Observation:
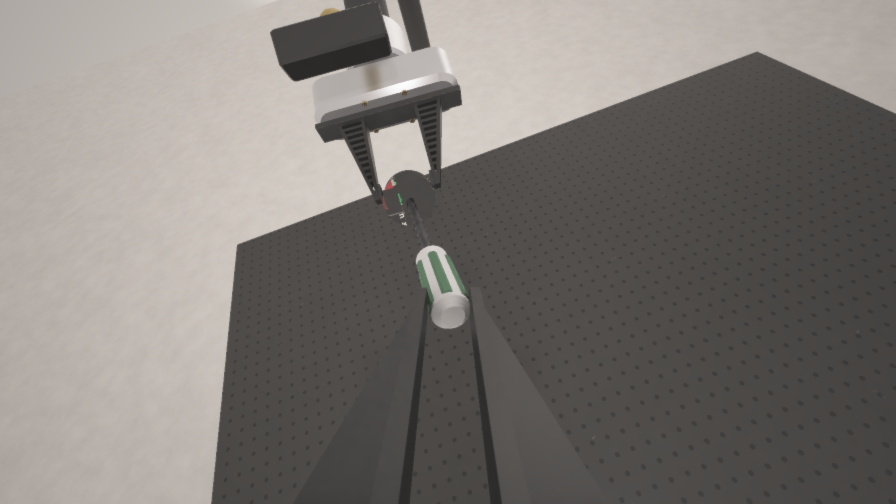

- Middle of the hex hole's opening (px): (410,201)
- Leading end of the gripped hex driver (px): (410,201)
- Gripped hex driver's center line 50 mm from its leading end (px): (420,229)
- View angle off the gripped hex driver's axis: 19°
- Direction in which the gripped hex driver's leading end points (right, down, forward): [-0.20, -0.43, 0.88]
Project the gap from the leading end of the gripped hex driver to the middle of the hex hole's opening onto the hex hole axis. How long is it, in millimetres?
Unclear from nearly end-on: about 3 to 31 mm. A side view would settle it.
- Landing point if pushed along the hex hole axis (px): (410,194)
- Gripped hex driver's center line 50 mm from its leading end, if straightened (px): (409,224)
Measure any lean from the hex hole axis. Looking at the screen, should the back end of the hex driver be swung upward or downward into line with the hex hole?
upward
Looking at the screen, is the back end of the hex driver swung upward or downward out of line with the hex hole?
downward
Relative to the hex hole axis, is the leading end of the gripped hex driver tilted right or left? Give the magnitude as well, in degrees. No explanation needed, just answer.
Left, 7°
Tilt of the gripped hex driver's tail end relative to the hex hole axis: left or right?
Right
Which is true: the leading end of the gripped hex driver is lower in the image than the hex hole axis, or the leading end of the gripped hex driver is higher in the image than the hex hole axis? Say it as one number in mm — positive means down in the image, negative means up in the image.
-5.4
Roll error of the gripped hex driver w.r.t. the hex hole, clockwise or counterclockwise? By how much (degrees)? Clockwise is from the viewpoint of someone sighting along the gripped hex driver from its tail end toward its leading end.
Unclear from this view: probably between 38° clockwise and 8° clockwise. I'd look again from closer, or from another side.
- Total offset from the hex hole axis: 5.4 mm
